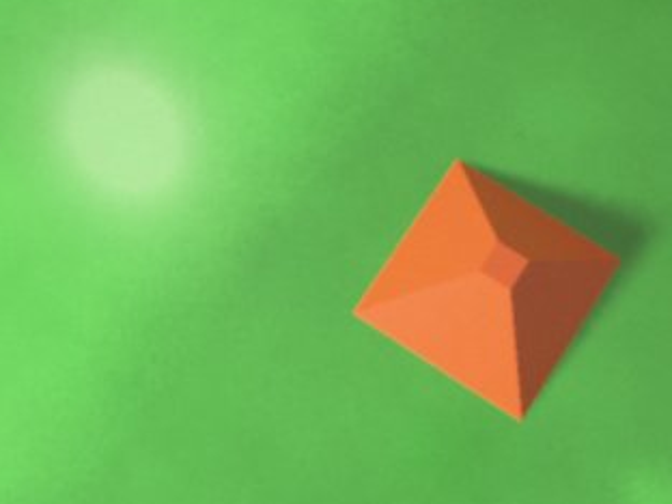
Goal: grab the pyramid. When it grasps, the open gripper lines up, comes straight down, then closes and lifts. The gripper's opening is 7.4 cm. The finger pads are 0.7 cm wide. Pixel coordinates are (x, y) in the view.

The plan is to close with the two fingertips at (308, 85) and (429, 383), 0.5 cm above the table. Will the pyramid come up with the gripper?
No.
